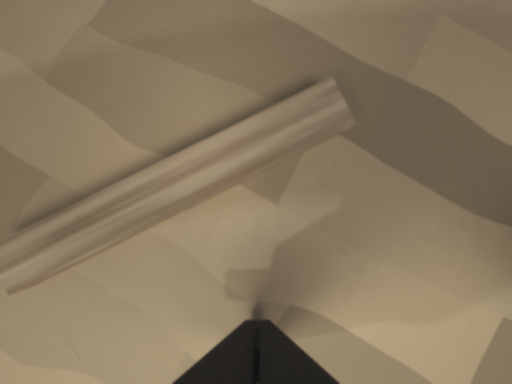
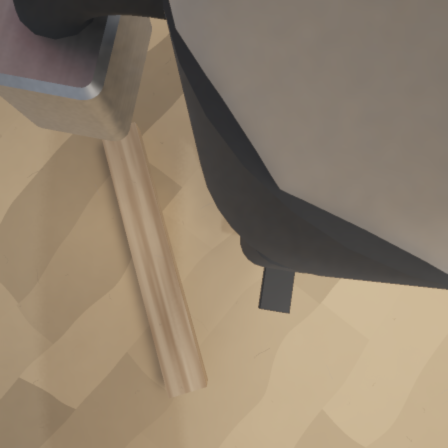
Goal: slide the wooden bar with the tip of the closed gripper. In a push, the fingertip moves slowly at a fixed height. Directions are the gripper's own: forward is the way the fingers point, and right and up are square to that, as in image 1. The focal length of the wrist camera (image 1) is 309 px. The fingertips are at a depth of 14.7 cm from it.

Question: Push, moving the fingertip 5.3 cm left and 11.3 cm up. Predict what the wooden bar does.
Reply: It slides, and turns counterclockwise by about 30° (seen from above).

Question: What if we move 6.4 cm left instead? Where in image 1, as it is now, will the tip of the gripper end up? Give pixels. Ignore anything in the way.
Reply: (125, 337)
